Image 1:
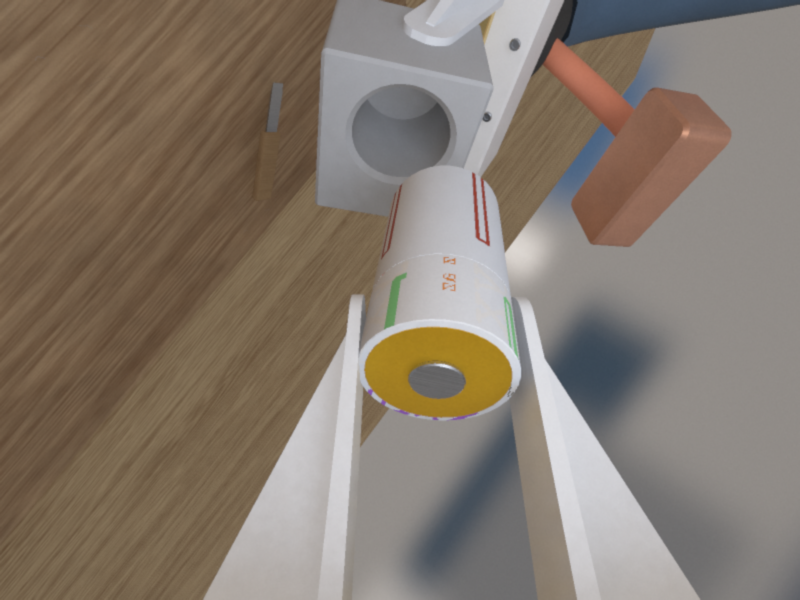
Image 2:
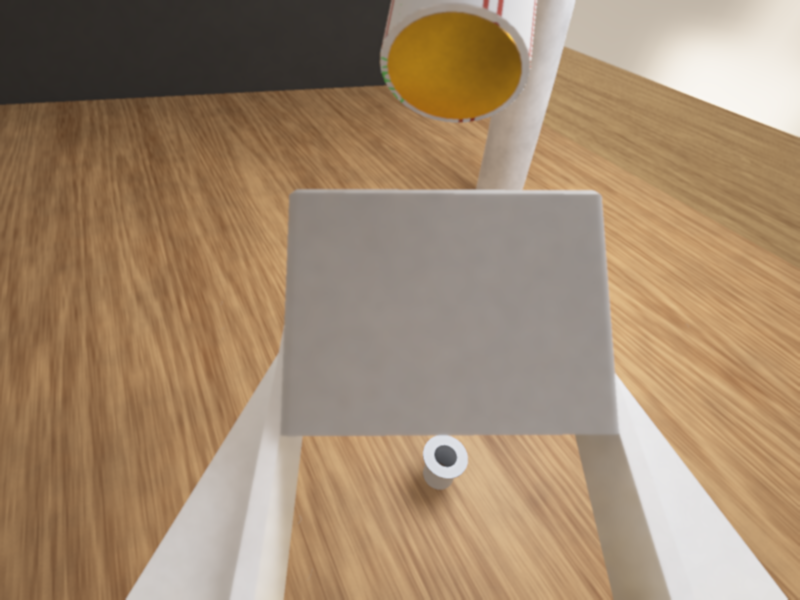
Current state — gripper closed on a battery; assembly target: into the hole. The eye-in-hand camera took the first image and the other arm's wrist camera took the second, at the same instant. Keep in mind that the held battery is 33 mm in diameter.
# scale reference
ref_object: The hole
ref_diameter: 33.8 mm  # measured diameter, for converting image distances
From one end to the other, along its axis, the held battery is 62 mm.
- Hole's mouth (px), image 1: (400,139)
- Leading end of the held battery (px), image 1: (443,215)
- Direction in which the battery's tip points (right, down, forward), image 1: [0.10, -0.68, 0.73]
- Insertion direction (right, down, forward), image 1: [0.02, -0.80, 0.59]
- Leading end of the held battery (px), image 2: (452,73)
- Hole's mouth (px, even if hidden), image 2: (459,228)
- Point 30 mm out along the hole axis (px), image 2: (457,116)
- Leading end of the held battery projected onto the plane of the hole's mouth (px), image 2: (455,207)
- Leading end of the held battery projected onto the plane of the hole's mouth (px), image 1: (440,155)

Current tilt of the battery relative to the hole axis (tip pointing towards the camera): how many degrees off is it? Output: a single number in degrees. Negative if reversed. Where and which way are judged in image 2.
+8

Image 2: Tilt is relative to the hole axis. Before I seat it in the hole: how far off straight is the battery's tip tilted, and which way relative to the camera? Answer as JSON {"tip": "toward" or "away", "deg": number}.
{"tip": "toward", "deg": 8}

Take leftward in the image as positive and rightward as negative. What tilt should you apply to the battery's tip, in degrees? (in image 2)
-8°

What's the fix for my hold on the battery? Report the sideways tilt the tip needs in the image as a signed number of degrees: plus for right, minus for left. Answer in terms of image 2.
8°

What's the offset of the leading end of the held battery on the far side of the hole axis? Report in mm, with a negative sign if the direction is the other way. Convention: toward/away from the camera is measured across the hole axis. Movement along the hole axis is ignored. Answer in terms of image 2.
-15

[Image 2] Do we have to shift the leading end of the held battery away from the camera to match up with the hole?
Yes

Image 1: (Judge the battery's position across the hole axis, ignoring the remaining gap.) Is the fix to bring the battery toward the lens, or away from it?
Toward the lens, 7 mm.

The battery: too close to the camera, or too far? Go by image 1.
Too far
